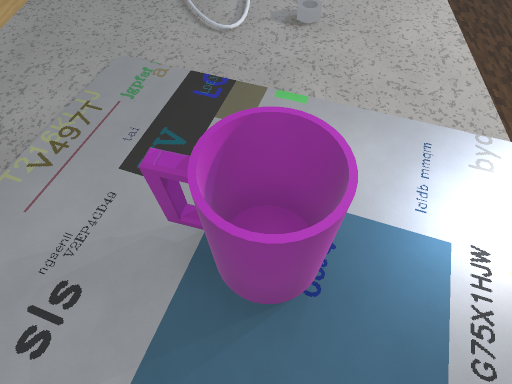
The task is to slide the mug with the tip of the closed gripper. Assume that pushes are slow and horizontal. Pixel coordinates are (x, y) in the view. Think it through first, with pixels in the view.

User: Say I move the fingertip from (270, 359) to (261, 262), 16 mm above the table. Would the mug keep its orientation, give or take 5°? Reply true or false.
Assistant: Center of mass: (257, 218)
The line of the push goes through the center of mass.
That leaves almost no lever to turn it.
Answer: true
